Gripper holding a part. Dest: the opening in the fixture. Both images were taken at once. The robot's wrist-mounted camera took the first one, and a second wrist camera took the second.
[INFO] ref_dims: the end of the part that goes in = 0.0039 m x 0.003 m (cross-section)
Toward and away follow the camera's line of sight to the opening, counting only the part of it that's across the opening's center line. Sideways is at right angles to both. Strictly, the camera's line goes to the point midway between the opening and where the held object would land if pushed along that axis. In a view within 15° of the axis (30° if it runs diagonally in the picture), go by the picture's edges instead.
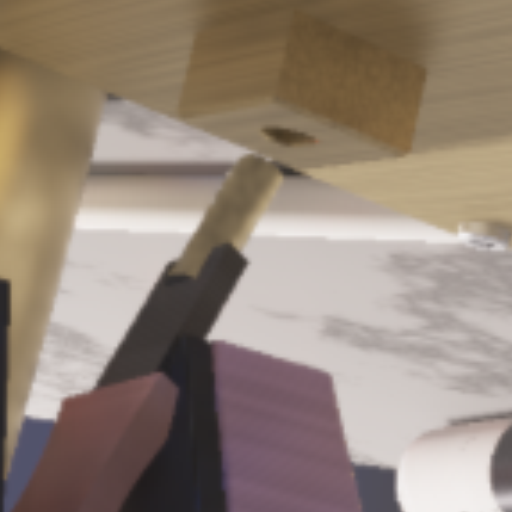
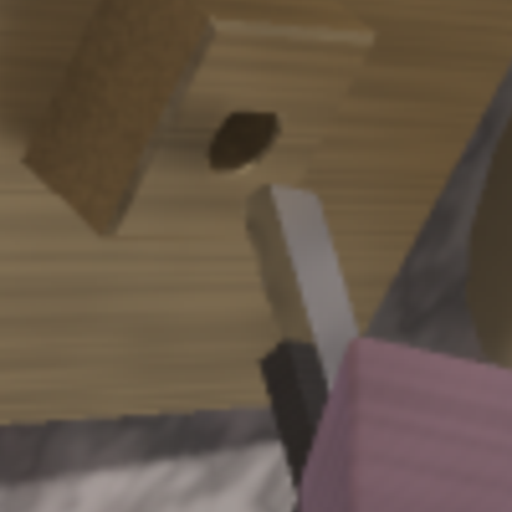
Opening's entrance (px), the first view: (289, 138)
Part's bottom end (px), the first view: (259, 172)
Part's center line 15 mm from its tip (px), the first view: (172, 323)
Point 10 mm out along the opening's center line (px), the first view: (260, 268)
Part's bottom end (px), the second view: (279, 199)
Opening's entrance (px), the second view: (245, 137)
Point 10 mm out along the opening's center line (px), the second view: (375, 253)
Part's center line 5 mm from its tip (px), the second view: (304, 286)
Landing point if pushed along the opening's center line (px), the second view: (239, 164)
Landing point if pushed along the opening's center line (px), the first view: (269, 132)

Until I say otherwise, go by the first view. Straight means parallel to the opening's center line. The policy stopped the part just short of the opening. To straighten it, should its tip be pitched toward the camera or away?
Its tip should be pitched toward the camera.

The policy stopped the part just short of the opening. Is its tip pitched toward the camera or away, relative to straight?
Its tip is pitched away from the camera.

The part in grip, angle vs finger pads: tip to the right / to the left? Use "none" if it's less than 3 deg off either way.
Right

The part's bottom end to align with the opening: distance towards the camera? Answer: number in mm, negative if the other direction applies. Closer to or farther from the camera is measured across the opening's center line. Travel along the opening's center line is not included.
0

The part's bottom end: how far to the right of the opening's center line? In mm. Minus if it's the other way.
-2

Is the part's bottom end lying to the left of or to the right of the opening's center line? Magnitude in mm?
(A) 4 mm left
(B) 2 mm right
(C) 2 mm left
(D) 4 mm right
C

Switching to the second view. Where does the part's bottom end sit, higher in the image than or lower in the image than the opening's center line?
Lower

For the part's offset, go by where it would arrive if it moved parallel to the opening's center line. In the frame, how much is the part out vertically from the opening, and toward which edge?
1 mm, toward the bottom edge

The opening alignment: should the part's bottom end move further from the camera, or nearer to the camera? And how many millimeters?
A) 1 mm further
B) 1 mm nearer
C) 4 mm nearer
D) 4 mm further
B

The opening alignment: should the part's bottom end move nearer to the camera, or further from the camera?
Nearer
